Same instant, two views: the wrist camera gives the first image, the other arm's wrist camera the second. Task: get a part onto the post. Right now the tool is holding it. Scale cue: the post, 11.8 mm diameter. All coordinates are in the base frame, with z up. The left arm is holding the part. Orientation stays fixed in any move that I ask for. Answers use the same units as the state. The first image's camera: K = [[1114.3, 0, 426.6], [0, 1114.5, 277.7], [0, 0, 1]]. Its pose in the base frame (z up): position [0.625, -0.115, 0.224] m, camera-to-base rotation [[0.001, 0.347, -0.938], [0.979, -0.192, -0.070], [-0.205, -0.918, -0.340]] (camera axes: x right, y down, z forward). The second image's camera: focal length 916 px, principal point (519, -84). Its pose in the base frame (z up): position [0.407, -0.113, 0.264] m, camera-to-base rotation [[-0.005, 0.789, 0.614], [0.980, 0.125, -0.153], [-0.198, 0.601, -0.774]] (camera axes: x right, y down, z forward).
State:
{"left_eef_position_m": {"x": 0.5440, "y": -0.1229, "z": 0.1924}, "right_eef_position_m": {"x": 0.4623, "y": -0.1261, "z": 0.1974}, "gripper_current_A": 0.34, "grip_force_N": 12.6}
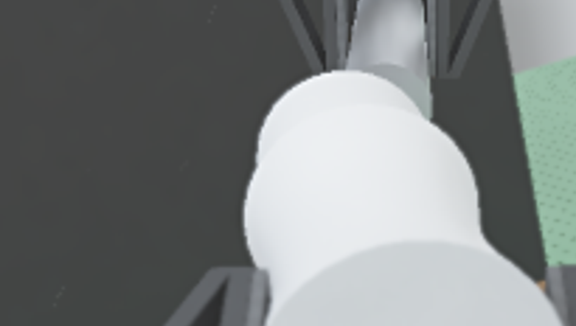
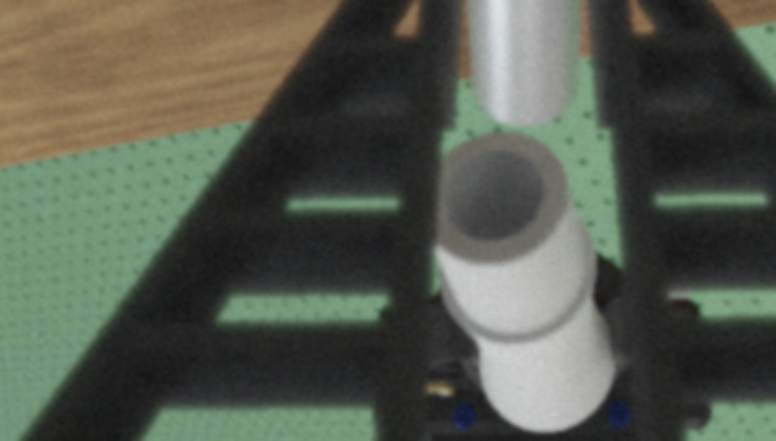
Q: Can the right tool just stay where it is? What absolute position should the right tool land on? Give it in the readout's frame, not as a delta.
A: {"x": 0.4623, "y": -0.1261, "z": 0.1974}
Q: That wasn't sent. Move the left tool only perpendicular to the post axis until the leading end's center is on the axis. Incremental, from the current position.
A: {"x": -0.0002, "y": 0.0038, "z": -0.0020}
